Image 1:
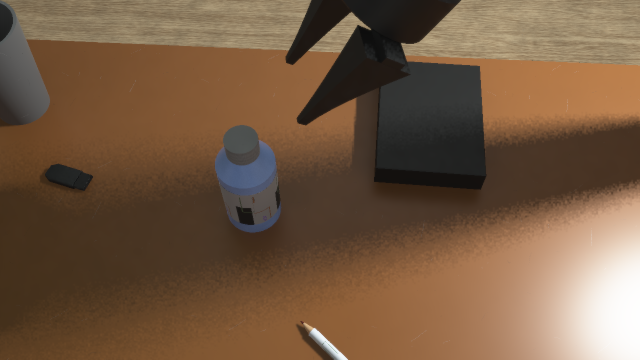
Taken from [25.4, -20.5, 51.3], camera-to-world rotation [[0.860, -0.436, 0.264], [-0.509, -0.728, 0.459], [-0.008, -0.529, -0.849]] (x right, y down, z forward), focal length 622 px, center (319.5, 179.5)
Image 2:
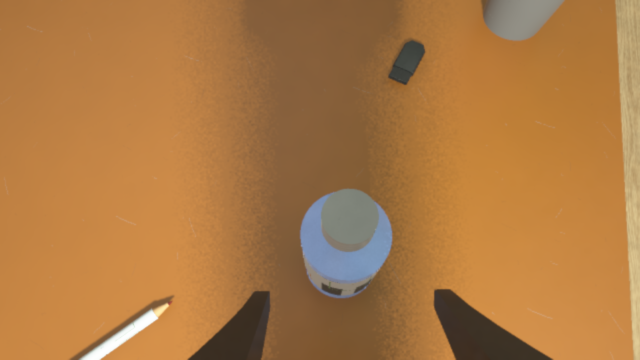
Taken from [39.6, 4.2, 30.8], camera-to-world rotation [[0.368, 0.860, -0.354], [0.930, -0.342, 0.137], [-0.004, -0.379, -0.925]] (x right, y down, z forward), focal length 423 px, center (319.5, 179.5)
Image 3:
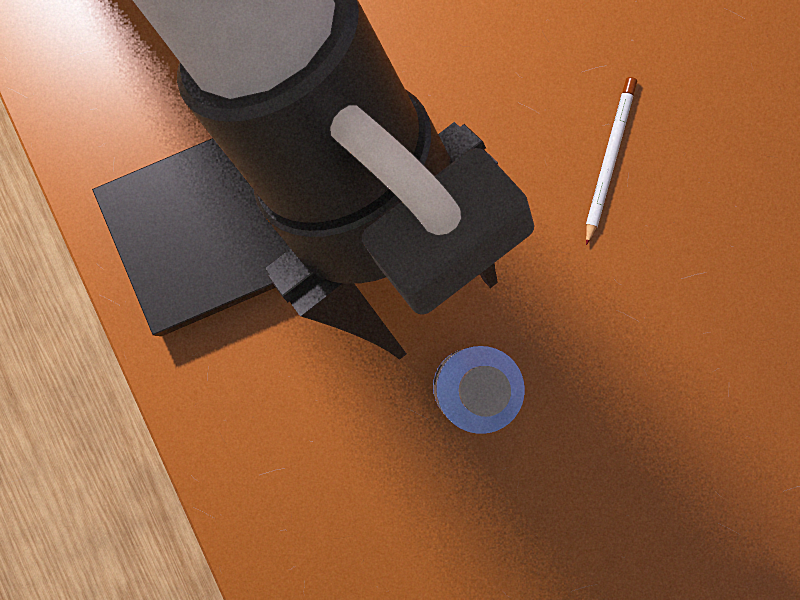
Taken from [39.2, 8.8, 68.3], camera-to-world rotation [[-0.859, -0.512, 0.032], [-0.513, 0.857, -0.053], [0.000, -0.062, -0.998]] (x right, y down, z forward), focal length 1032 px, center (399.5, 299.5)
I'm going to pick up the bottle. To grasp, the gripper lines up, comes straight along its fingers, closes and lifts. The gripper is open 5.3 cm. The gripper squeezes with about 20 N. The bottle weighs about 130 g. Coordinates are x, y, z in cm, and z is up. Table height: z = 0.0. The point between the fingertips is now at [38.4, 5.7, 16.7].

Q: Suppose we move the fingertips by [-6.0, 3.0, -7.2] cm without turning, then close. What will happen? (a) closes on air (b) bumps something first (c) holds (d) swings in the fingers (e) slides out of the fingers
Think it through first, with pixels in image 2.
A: Open fingertips: [301, 187] and [399, 186]
Their height above the table: 9.4 cm
Way in: clear.
The fingers overlap it by 2.4 cm from their tips.
Width at the pads: 2.7 cm
Once gripped, the pads press on it about 5° from head-on.
Weight: about 130 g
Center of mass: [343, 246]
The pads can hold that.
Answer: c
